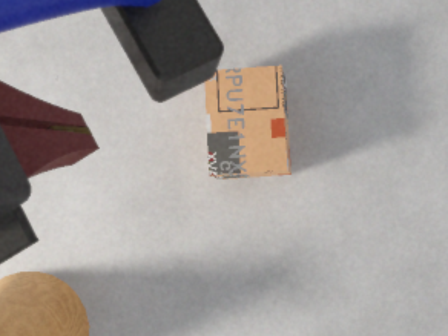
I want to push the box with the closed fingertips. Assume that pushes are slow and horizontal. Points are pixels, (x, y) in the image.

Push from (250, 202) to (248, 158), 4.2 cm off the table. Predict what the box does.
It slides along with almost no turn.
